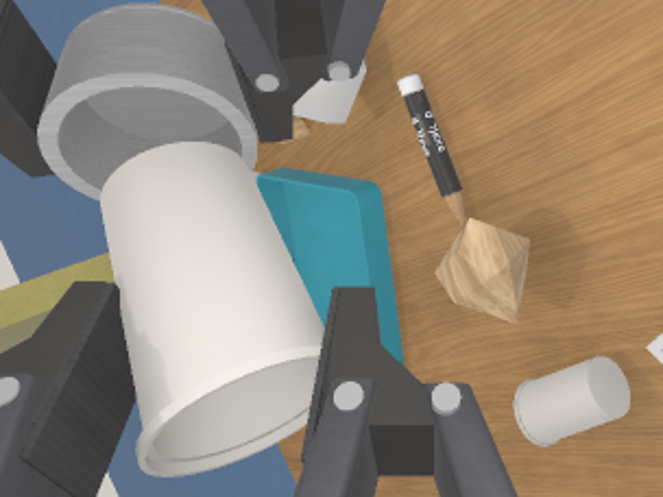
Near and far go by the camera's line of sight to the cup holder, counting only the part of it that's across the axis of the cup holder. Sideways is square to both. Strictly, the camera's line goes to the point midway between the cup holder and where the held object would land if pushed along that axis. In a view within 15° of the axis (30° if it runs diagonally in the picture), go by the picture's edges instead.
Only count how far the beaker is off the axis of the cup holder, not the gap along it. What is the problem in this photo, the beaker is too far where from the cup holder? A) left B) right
B

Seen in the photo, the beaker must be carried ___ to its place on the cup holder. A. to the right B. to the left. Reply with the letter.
B

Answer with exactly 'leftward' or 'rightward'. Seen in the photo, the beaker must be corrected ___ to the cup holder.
leftward

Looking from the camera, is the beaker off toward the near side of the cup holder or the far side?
Far side

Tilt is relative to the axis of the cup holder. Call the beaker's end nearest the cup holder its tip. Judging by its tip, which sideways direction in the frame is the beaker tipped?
Left
